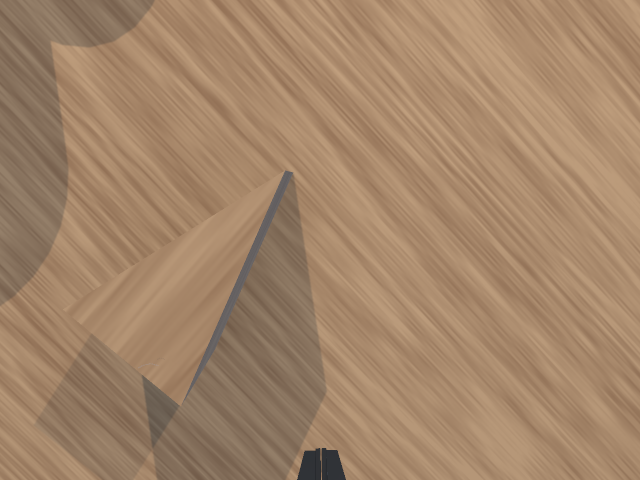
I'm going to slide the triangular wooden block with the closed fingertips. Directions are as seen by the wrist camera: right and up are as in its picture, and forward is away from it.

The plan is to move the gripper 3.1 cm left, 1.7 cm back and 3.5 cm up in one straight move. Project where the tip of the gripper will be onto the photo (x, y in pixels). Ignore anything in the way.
(174, 341)

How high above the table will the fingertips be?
3.3 cm

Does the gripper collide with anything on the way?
Yes

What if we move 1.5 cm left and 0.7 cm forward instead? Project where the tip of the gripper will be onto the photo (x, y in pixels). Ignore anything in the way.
(261, 461)
